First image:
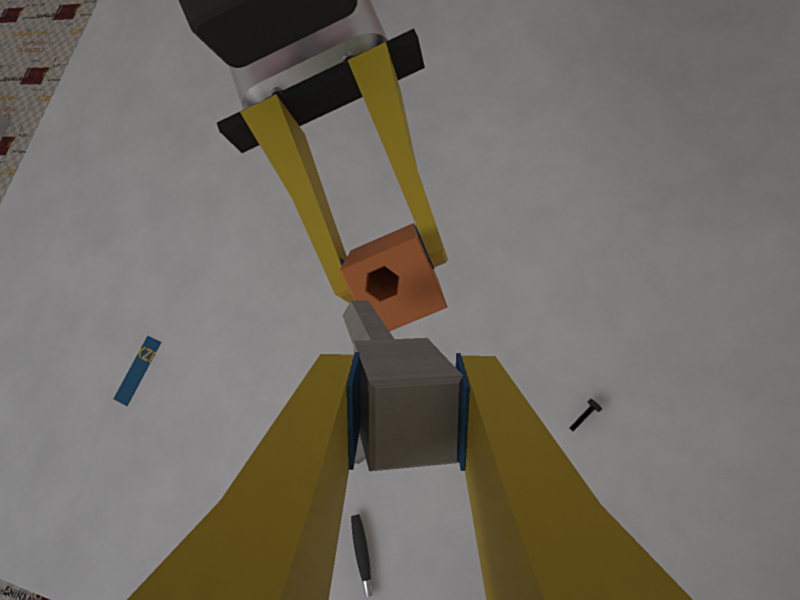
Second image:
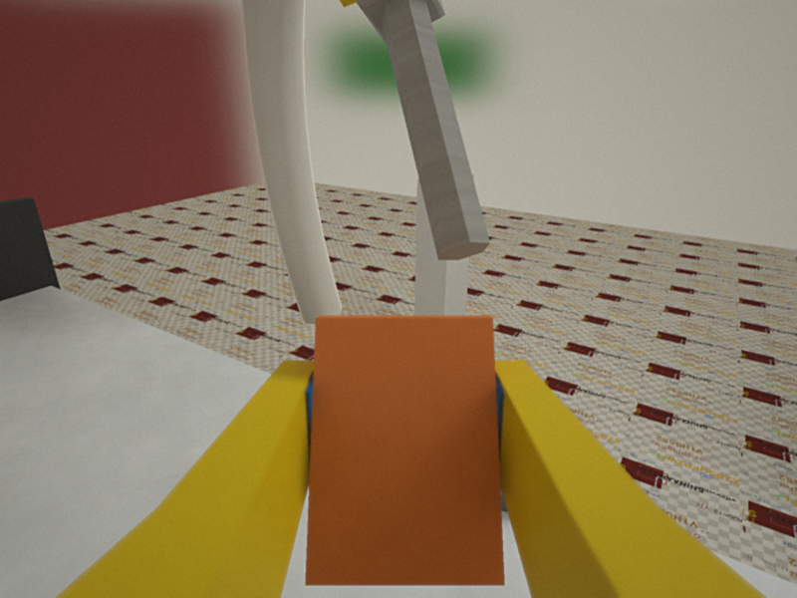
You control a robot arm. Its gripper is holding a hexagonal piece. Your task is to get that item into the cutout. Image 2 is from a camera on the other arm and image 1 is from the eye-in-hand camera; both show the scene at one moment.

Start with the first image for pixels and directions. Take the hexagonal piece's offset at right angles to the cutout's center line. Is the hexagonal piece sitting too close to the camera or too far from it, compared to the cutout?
Too far
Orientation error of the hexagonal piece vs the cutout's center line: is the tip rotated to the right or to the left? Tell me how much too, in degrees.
left, 10°
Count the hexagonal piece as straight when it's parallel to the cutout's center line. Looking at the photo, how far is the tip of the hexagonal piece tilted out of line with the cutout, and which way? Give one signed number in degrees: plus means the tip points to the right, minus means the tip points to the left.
-10°
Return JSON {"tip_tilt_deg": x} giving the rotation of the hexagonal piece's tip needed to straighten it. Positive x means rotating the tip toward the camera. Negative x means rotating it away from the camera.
{"tip_tilt_deg": 7}
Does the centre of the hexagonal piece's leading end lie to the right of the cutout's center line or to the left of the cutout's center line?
left
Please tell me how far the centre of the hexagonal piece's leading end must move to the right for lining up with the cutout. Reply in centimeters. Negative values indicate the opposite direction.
0.60
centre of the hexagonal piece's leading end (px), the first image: x=359, y=314
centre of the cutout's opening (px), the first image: x=382, y=284
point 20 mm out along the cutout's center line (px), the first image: x=380, y=298
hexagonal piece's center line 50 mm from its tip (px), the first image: x=382, y=358
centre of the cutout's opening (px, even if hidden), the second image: x=419, y=325
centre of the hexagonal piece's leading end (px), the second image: x=463, y=251
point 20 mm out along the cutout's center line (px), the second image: x=418, y=230
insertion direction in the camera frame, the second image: [0.00, 0.97, -0.23]
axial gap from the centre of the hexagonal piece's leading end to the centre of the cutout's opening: 1.65 cm
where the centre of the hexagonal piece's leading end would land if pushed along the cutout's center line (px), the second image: x=466, y=328
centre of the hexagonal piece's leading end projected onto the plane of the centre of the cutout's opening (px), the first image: x=362, y=301
